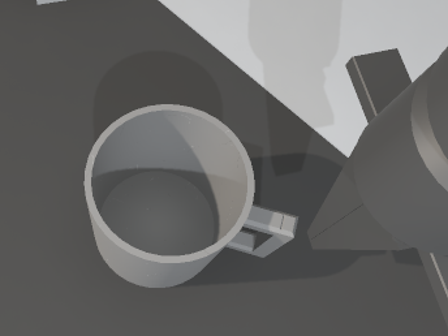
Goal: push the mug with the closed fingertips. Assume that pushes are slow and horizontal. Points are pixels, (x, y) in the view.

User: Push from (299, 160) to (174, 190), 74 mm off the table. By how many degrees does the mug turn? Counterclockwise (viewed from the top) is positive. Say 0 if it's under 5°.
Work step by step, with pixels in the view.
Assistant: In the view, it goes mostly left.
The center of mass is at (169, 213). Projected to the push's height, it's at (177, 190).
The push's line passes through the center of mass.
Pushing left, through the center of mass, slides it with almost no turn.
Answer: 0
